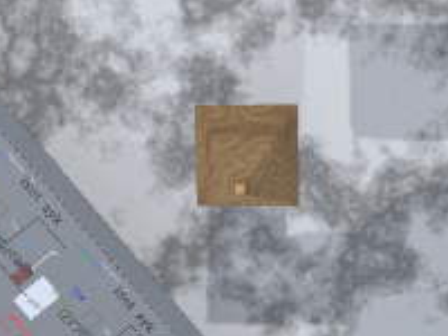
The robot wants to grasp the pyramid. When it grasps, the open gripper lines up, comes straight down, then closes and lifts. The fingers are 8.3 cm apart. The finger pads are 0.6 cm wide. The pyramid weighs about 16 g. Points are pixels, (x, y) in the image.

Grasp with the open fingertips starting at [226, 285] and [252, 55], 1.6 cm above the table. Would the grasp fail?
No
